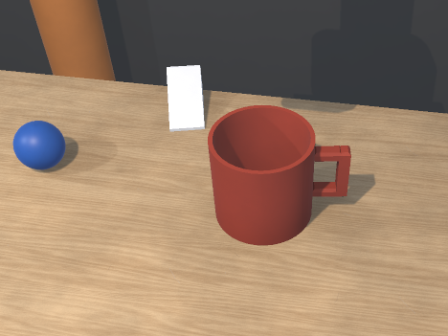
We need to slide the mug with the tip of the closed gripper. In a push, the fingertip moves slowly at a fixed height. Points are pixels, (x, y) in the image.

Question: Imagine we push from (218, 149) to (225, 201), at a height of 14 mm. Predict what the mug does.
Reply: It slides, and turns counterclockwise by about 20° (seen from above).
